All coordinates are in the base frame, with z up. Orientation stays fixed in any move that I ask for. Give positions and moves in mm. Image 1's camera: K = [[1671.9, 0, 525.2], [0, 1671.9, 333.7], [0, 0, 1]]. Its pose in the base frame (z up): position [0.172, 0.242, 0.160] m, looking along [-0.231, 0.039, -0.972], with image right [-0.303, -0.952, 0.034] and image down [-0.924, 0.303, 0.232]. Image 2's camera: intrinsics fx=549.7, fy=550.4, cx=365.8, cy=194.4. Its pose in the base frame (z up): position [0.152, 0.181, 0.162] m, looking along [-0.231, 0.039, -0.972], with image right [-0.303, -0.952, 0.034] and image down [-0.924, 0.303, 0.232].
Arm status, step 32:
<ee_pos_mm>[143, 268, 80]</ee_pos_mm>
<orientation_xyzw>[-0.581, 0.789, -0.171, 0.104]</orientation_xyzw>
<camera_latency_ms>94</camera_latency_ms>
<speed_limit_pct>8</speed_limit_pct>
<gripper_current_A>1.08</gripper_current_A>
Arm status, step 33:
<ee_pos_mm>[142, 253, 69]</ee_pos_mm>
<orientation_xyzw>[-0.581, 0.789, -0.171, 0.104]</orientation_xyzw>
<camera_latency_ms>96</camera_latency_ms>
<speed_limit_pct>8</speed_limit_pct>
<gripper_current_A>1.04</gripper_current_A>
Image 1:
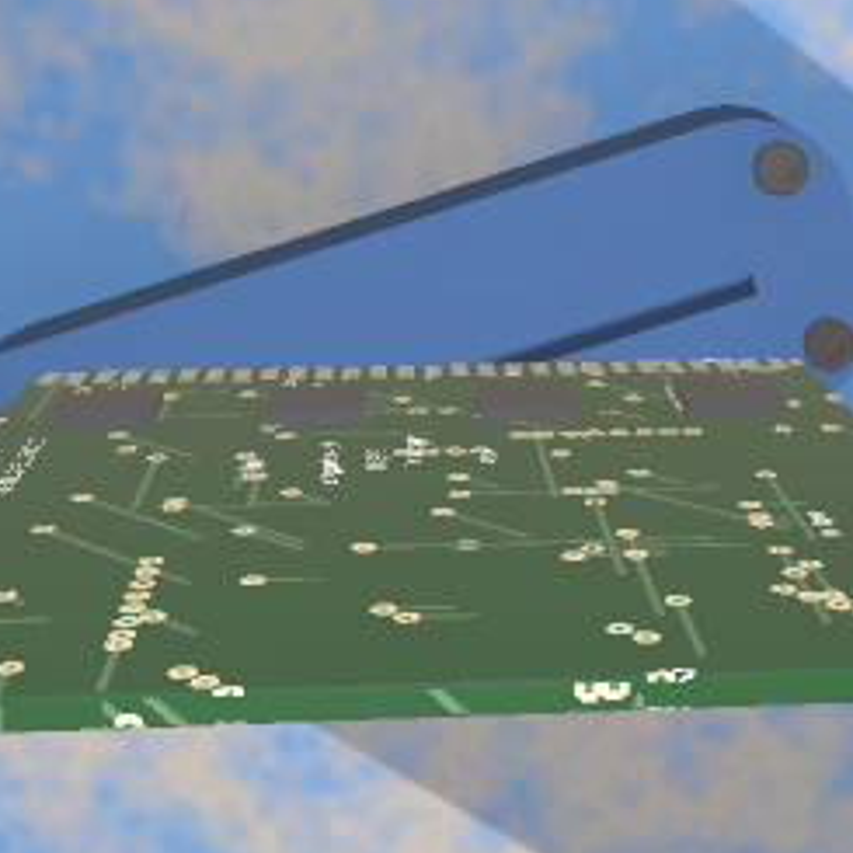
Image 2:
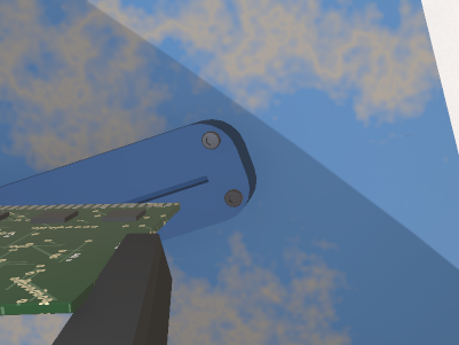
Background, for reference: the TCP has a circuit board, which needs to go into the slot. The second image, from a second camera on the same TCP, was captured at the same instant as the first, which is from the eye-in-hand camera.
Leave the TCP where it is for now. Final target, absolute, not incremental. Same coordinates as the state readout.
[142, 253, 69]
